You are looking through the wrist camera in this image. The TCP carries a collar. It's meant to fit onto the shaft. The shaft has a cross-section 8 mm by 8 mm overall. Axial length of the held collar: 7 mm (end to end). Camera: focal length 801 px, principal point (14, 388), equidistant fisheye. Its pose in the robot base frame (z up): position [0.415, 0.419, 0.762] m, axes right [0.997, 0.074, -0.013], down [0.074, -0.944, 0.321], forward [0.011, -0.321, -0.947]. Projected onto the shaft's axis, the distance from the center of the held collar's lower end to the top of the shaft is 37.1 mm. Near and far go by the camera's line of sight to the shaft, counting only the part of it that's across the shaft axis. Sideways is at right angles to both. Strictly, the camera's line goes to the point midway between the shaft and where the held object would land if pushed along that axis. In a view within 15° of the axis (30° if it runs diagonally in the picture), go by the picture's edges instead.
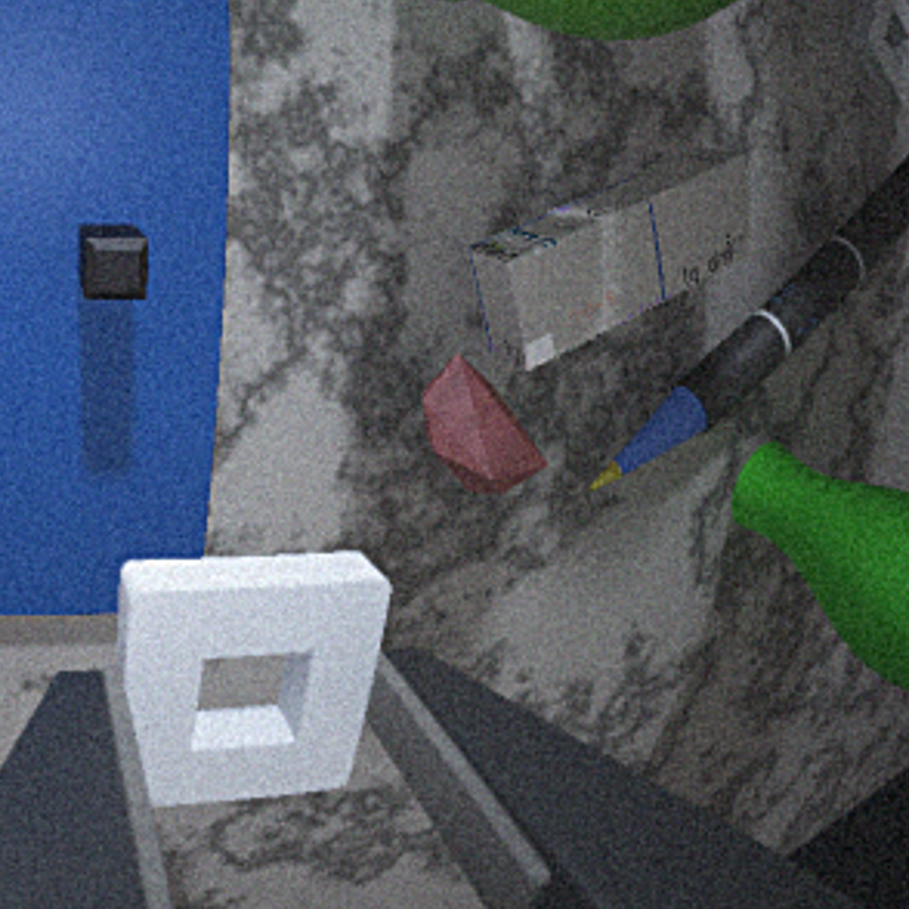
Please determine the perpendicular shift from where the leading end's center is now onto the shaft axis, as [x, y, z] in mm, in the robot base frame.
[-11.7, 31.2, 0.0]

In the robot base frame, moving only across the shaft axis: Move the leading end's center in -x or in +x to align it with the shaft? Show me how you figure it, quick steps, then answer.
Move right ≈ 5.5 mm, along [0.87, 0.50, 0.00]
Move away from the camera ≈ -32.8 mm, along [0.50, -0.87, 0.00]
x: 5.5 × 0.87 + -32.8 × 0.5 = -11.6 mm
=> -x

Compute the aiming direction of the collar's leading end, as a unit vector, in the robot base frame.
[0.00, -0.12, -0.99]

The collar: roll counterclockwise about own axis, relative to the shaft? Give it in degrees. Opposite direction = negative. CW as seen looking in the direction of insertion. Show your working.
Across its leading end, its midline runs from (114, 671) to (346, 656)
Matched to the shaft, that would run from (114, 672) to (346, 655)
So it's rolled about 1° clockwise
=> -1

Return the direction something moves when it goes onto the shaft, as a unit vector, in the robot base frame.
[0.00, 0.00, -1.00]

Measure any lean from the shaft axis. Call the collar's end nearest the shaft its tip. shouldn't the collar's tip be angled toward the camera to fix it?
yes

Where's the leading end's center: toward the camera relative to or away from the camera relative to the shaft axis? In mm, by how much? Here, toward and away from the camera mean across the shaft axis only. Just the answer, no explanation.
away, 32.8 mm

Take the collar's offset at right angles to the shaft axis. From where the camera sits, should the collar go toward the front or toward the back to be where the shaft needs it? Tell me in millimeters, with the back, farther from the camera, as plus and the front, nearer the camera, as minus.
-32.8 mm

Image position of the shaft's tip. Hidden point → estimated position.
(118, 271)

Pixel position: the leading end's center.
(234, 665)

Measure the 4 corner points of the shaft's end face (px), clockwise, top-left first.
(96, 249), (139, 250), (139, 292), (96, 292)

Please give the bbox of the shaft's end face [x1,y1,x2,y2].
[96, 249, 139, 292]

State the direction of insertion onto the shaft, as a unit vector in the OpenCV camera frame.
[0.01, -0.32, 0.95]

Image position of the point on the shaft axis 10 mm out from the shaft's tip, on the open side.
(128, 287)

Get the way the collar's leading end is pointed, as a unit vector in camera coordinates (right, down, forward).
[0.00, -0.21, 0.98]

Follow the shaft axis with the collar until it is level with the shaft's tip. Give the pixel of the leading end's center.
(174, 500)

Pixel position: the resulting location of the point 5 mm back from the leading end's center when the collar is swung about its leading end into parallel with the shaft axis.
(245, 697)
